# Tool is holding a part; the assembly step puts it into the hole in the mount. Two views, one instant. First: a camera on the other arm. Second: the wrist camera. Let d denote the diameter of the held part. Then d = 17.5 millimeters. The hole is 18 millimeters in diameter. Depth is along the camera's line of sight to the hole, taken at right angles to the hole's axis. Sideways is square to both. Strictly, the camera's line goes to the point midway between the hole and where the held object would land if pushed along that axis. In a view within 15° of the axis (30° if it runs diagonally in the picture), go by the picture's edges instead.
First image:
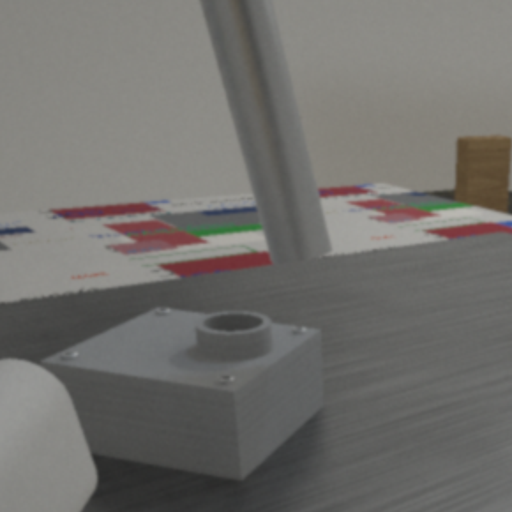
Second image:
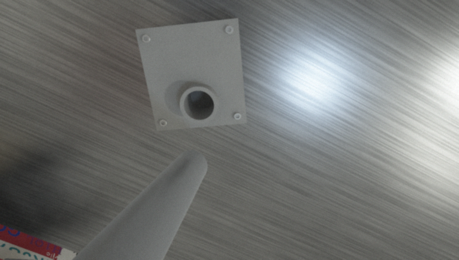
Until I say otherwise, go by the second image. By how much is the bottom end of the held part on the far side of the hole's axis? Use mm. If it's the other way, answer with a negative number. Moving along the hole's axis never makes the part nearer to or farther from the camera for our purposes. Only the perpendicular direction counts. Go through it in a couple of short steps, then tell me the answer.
The second image: tip at [191, 165], hole at [198, 105]
The first image: tip at [302, 256], hole at [233, 322]
Let g be the gap along the axis, d the offset away from the second image's camera, and s the offset to the right in the second image
s ≈ 8.1 mm
In the second image it looks 31.2 mm out along the axis: 0.31 g + 0.95 d - 0.08 s = 31.2
In the first image it looks 17.9 mm out along the axis: 0.95 g - 0.26 d + 0.16 s = 17.9
Solving: g = 24.5 mm, d = 25.5 mm
Final answer: 25.5

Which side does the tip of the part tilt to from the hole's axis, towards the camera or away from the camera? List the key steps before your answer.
If it were straight, the part would be seen about 30° from end-on
It's seen about 20° from end-on
Its rear end leans 30 - 20 = 10° towards the camera, so its tip points away from the camera
Final answer: Away

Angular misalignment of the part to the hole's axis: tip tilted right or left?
Right
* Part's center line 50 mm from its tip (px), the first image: [252, 63]
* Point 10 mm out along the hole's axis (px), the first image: [230, 290]
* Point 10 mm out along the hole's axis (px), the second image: [196, 110]
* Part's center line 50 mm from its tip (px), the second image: [163, 204]
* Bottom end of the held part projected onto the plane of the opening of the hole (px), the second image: [197, 146]
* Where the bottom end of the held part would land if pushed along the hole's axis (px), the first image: [305, 337]

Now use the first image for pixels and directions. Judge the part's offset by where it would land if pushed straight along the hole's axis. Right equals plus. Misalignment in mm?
21.1 mm

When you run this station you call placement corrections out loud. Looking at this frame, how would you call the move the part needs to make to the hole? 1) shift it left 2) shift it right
1

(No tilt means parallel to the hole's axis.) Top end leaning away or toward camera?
away

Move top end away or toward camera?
toward
